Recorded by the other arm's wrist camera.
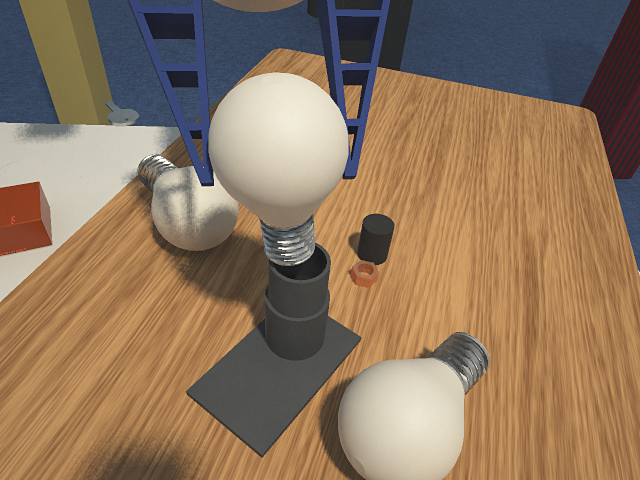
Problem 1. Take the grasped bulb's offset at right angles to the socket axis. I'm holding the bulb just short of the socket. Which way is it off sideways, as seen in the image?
Left.
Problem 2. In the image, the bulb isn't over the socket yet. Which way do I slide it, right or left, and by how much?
Right, 5.3 mm
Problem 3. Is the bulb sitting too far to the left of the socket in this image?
Yes
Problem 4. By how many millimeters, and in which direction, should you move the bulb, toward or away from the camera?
2.6 mm toward the camera
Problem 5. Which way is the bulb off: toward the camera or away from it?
Away from the camera, 2.6 mm.
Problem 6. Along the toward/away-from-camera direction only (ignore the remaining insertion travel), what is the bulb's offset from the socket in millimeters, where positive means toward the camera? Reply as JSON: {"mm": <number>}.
{"mm": -2.6}
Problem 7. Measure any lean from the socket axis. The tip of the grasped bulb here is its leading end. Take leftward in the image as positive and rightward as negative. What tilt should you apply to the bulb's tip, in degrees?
6°
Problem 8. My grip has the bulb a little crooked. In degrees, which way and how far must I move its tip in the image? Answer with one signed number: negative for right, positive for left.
6°
